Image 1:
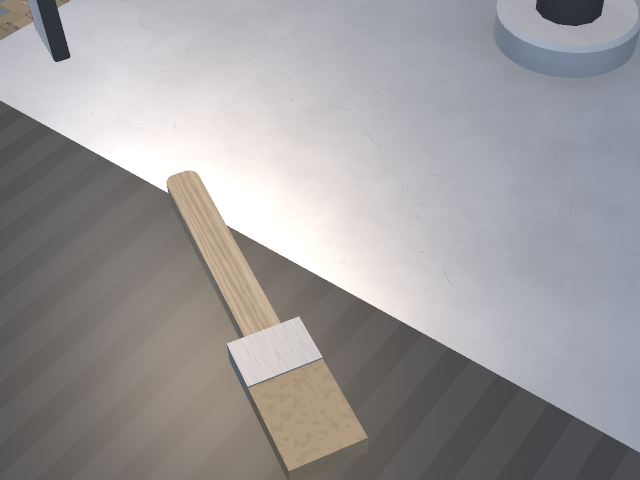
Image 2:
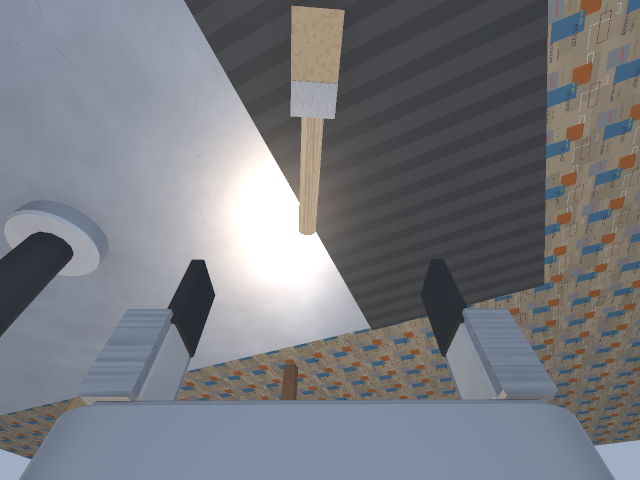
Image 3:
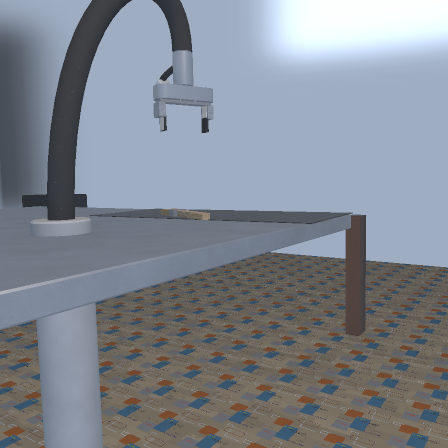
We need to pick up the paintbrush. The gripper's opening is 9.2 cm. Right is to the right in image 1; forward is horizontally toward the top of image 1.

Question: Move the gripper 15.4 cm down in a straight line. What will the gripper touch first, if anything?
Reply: Nothing
